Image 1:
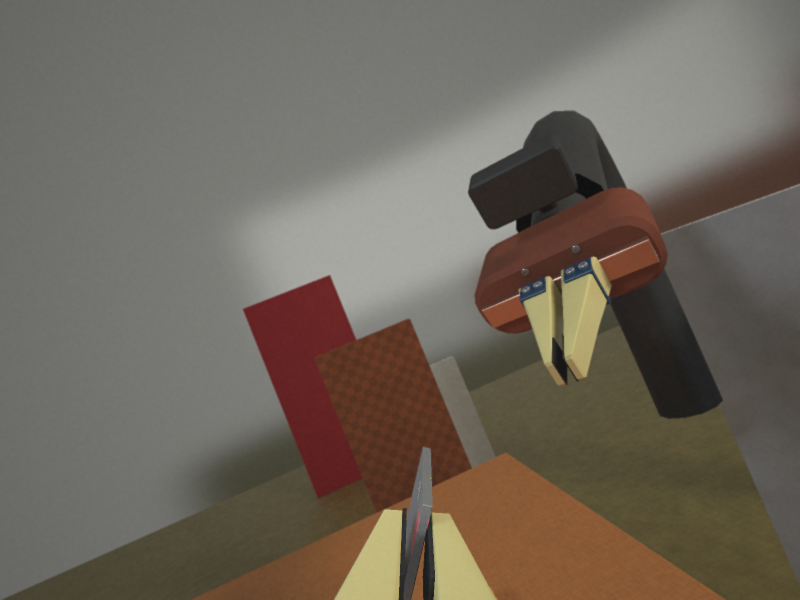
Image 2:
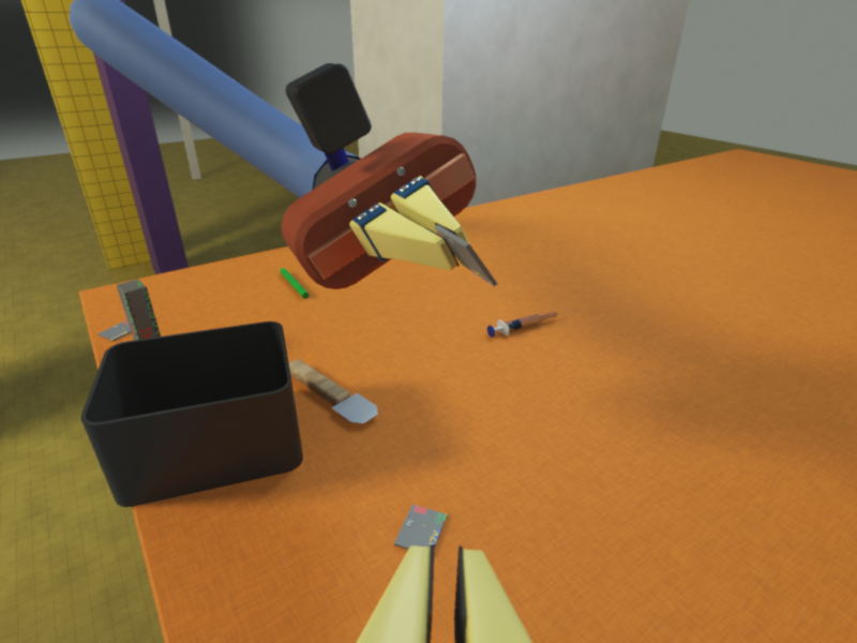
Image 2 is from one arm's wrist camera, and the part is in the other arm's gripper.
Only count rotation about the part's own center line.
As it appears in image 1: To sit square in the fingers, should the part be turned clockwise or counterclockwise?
Counterclockwise
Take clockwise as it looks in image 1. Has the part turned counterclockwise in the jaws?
No
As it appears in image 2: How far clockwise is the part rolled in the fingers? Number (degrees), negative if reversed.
-9
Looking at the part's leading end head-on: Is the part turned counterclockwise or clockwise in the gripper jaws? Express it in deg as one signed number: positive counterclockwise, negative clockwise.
9
